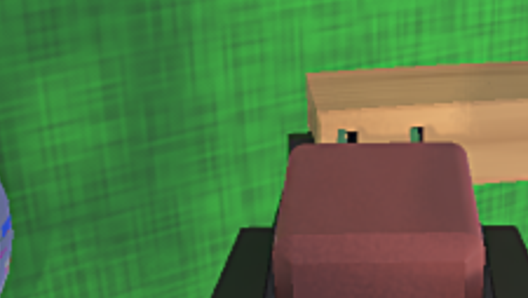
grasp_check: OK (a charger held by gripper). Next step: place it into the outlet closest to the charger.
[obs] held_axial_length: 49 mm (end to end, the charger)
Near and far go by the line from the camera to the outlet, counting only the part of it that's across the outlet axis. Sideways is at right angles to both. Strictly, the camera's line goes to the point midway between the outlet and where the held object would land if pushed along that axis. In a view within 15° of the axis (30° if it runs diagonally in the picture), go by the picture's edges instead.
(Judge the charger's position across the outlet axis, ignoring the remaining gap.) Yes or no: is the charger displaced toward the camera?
Yes
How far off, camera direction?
5.9 mm too close to the camera.
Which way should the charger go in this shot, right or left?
It should go right.
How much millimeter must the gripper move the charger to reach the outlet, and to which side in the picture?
1.1 mm to the right
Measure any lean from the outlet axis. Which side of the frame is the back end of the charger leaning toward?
Left
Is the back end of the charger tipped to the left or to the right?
left
